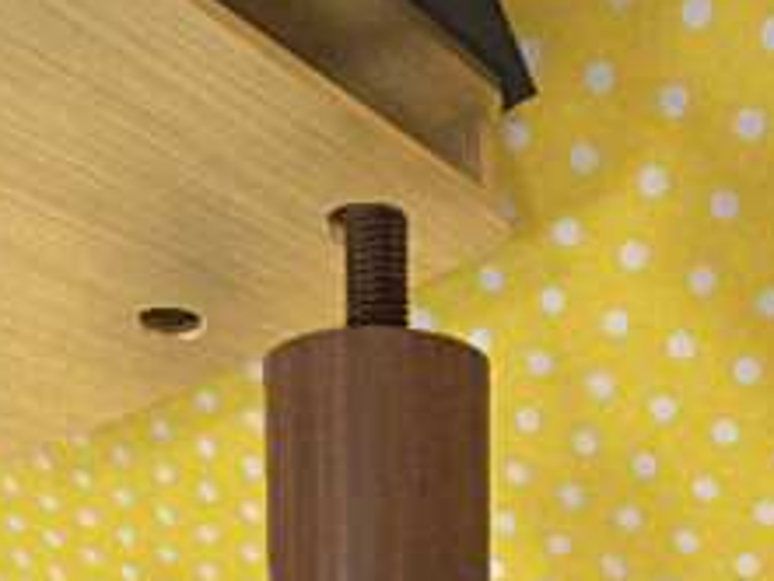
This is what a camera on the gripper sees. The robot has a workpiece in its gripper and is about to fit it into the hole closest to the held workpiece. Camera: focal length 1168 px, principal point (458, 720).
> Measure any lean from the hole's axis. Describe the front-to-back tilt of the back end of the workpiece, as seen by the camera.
Leaning away from the camera
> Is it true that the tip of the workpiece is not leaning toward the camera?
No
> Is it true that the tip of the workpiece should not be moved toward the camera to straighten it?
Yes
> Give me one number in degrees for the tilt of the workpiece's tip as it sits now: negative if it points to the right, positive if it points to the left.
-1.9°
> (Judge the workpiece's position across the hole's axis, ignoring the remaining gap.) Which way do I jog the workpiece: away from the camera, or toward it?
away
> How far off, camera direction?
13.9 mm too close to the camera.
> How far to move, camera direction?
13.9 mm away from the camera.
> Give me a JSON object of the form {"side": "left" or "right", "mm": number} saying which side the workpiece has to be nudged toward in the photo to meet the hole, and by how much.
{"side": "left", "mm": 1.6}
